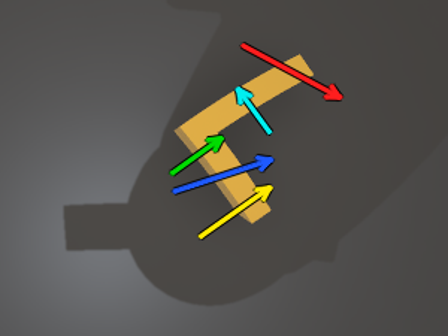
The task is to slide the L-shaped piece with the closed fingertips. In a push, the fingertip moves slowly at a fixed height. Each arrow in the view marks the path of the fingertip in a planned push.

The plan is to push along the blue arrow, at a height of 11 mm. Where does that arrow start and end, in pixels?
From (174, 191) to (270, 159)

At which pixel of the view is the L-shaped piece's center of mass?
(237, 129)

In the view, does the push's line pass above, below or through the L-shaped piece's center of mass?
Below it

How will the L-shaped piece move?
It slides, and turns counterclockwise by about 40° (seen from above).
